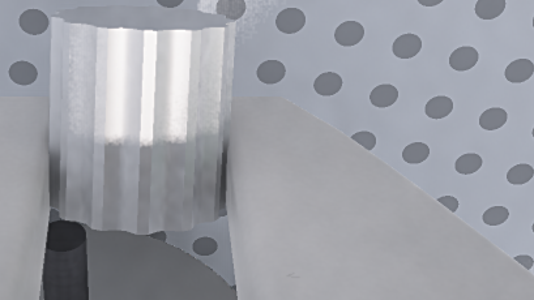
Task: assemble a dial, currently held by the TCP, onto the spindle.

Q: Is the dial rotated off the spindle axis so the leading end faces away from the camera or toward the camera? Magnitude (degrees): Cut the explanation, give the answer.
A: Toward, 21°
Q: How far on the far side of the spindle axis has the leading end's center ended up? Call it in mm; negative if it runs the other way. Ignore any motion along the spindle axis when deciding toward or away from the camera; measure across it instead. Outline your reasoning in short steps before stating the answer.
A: Leading end at (136, 201), spindle at (62, 235)
Gap along the axis ≈ 3.6 mm
Pushed straight on, it lands at (136, 226)
Its miss has a component of 6.2 px away from the camera
Scale that way ≈ 6.15 px/mm
Offset = 6.2 / 6.15 = 1.0 mm
Answer: 1.0
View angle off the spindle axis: 48°
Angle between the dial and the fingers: 108°
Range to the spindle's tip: 10.1 cm
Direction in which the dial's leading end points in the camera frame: [-0.04, 0.98, 0.19]
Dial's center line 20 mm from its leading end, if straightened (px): (135, 42)
